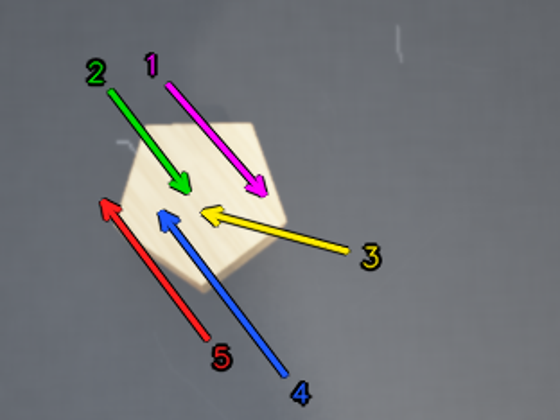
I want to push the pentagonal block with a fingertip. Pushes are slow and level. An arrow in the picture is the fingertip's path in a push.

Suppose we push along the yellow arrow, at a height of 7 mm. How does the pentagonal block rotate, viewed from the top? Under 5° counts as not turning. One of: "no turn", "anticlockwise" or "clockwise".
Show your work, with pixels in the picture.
The push goes from [346, 251] to [204, 212].
In the picture, it goes mostly left.
The center of mass is at [201, 205]. Projected to the push's height, it's at [202, 210].
The push's line passes through the center of mass.
Pushing left, through the center of mass, slides it with almost no turn.
Answer: no turn
